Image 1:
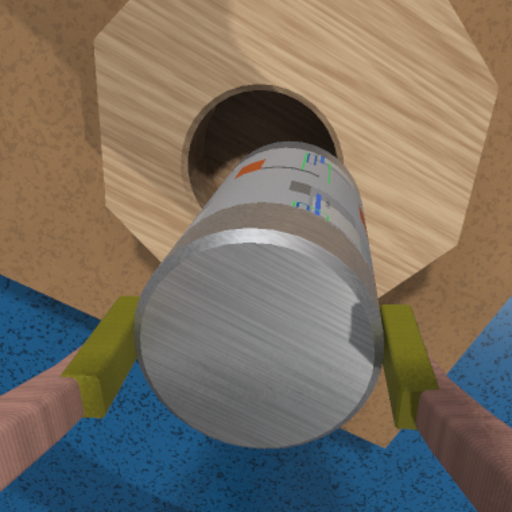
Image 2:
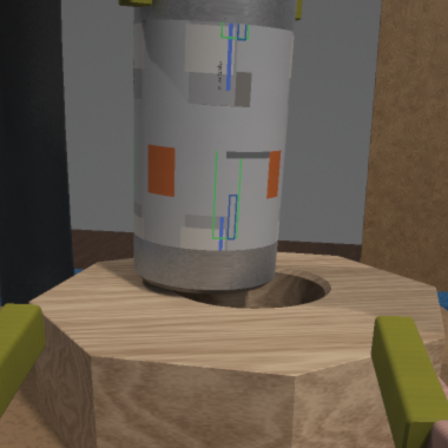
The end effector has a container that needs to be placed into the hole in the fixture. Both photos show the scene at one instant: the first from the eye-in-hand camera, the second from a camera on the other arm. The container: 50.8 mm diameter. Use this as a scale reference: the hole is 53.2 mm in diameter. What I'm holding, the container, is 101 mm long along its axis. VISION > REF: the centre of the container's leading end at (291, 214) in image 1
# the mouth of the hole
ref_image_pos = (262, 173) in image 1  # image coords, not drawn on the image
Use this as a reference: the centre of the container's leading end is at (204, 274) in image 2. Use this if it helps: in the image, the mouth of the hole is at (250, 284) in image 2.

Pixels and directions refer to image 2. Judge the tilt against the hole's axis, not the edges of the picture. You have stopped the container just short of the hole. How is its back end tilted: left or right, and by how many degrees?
Right, 2°
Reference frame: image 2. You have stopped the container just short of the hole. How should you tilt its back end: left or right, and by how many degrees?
Left, 2°
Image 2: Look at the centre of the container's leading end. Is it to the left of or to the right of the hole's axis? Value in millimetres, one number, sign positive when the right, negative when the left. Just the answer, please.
-17
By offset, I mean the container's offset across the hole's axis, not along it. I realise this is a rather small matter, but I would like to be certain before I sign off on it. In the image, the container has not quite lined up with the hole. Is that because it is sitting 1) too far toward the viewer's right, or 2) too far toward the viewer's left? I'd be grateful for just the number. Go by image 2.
2
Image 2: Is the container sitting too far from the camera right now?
Yes
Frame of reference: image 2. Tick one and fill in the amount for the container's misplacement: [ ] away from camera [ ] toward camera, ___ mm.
Away from camera, 5 mm
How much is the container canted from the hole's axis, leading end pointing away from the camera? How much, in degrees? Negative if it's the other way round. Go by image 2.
1
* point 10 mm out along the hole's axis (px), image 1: (259, 180)
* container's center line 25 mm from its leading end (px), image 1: (285, 236)
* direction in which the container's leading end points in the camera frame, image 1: [0.06, -0.47, 0.88]
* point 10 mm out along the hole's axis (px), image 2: (251, 256)
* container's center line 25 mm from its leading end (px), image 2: (207, 205)
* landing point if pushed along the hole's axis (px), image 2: (204, 279)
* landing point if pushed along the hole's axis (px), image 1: (291, 212)
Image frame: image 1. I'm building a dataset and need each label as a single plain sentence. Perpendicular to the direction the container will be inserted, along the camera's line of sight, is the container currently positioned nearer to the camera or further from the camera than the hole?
It is positioned further from the camera.
